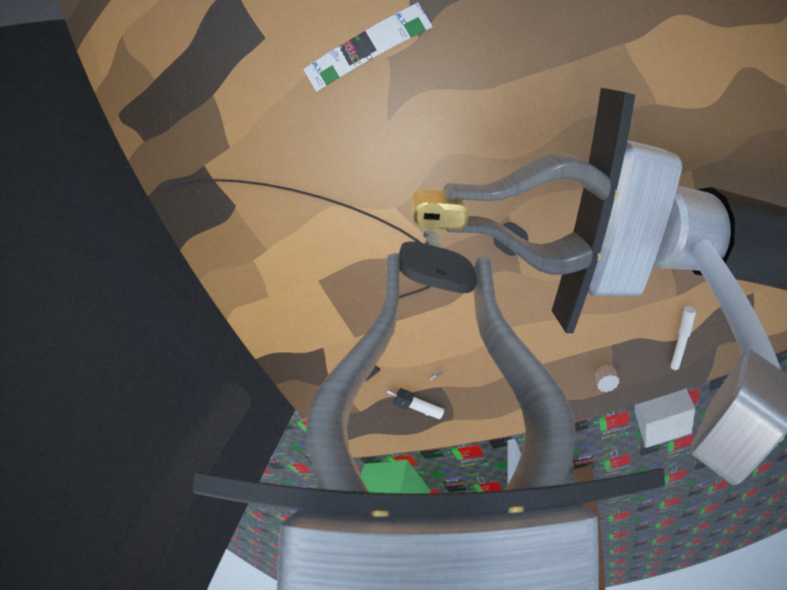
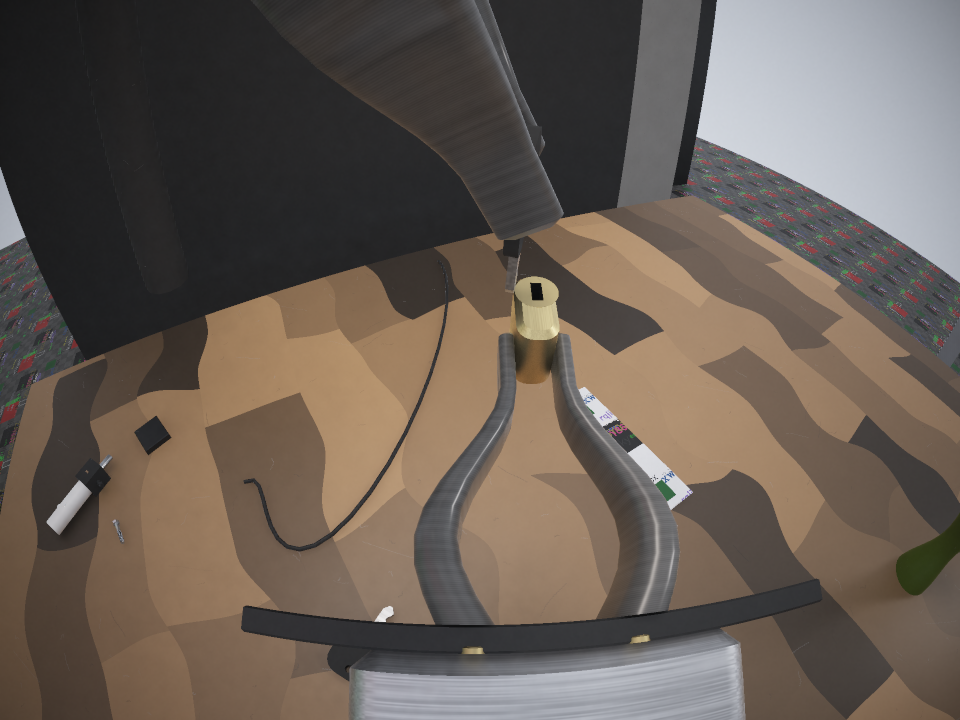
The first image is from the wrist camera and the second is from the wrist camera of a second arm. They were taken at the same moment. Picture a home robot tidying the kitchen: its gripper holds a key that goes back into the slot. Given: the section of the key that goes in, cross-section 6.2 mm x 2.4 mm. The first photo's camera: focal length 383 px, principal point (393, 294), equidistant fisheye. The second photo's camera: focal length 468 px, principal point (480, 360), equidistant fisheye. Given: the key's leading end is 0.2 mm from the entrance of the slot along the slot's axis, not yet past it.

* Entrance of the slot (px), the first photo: (431, 216)
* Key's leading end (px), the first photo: (430, 232)
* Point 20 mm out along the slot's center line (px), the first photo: (435, 235)
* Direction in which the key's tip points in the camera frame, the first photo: [0.01, -0.51, 0.86]
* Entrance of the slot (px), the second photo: (536, 291)
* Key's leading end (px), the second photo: (510, 290)
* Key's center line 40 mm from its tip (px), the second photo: (527, 160)
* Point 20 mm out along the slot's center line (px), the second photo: (544, 233)
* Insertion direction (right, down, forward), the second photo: [-0.01, 0.61, 0.79]
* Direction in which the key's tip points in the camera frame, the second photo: [-0.05, 0.61, 0.79]
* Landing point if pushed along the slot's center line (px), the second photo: (510, 290)
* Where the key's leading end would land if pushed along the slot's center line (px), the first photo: (430, 232)
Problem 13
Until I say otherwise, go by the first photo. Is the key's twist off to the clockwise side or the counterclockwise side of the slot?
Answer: clockwise
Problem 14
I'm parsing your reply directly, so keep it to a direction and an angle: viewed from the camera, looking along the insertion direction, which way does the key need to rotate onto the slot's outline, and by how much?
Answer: counterclockwise 13°
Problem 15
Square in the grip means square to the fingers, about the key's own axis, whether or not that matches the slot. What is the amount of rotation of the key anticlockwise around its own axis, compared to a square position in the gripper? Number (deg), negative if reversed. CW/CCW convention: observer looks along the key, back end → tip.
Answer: -13
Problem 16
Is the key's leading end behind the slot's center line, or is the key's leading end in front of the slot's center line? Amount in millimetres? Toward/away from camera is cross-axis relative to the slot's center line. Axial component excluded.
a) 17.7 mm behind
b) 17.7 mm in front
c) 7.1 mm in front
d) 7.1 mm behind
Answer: d
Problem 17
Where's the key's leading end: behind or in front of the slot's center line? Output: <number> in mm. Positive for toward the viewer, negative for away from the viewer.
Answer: -7.1
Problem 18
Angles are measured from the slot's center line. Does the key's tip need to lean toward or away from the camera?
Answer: It needs to lean toward the camera.
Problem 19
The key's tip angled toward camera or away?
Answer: away
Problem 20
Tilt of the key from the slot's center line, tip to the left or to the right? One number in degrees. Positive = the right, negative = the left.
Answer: -1
